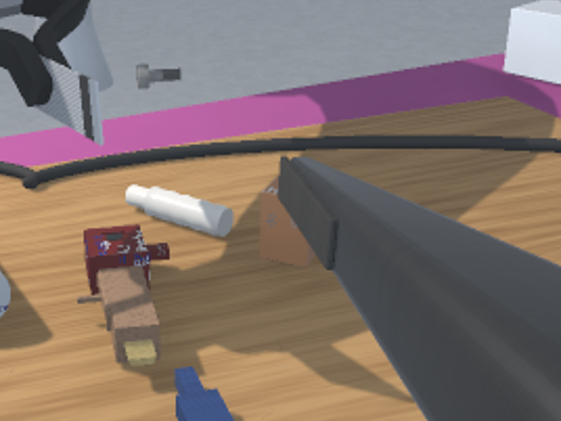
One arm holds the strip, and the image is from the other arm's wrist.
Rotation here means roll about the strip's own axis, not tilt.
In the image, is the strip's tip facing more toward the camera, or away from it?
toward
